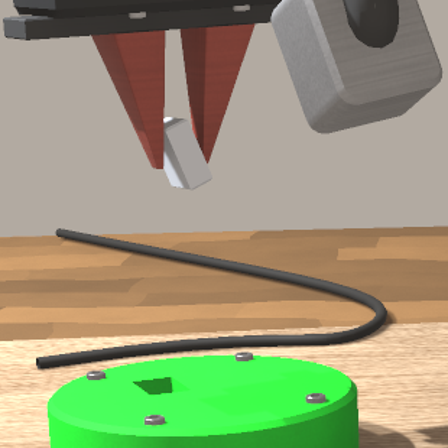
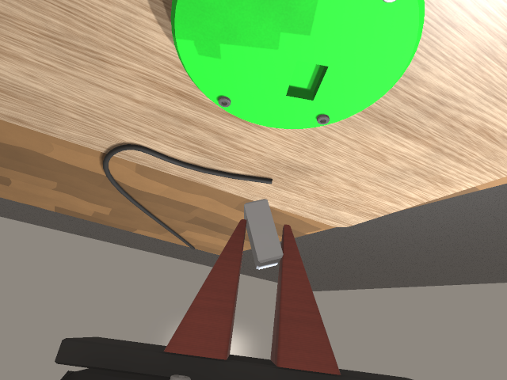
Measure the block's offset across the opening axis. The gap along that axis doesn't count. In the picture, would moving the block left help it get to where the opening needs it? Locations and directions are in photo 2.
No

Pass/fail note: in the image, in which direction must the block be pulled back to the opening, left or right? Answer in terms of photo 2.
Right

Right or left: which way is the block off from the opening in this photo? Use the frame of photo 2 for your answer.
It's off to the left.

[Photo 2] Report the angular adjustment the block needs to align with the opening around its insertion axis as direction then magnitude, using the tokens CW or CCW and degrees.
CW 5

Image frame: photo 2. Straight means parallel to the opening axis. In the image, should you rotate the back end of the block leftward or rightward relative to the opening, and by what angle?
Leftward, 21°

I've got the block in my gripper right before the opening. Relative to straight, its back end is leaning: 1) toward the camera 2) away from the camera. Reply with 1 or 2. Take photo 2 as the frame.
2

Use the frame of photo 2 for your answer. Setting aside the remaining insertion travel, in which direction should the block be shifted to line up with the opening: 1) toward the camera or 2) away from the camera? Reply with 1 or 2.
1

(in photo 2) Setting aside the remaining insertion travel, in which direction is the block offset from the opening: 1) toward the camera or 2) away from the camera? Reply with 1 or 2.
2

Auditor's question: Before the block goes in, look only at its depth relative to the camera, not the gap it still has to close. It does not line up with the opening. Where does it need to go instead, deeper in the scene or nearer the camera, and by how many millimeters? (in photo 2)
Nearer the camera, 1 mm
